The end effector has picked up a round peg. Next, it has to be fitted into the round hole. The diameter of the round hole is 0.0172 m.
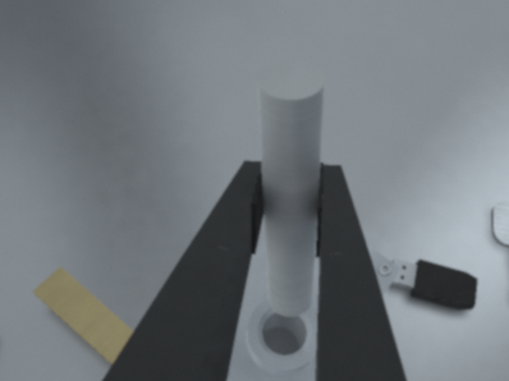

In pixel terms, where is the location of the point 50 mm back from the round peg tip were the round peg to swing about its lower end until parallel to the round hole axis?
(310, 242)
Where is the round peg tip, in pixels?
(290, 296)
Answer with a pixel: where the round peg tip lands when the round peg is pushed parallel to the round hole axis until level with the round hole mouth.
(286, 309)
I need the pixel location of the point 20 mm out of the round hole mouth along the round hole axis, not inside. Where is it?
(291, 316)
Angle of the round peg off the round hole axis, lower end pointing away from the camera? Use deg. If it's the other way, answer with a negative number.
-11
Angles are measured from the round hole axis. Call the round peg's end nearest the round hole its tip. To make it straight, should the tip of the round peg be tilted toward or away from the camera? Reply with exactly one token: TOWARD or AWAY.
AWAY
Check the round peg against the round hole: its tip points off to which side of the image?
Right
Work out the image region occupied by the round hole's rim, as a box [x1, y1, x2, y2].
[262, 309, 307, 354]
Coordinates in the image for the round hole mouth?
(285, 331)
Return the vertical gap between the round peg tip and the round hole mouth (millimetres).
15.3 mm
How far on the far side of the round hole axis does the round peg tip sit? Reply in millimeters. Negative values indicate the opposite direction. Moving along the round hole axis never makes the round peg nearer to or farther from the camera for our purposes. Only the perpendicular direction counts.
8.1
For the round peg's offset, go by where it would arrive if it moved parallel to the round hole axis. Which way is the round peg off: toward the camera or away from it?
Away from the camera, 8.1 mm.
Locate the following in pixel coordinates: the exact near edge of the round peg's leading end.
(282, 315)
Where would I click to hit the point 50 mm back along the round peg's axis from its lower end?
(290, 208)
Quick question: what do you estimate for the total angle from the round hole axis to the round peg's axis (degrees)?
15 deg
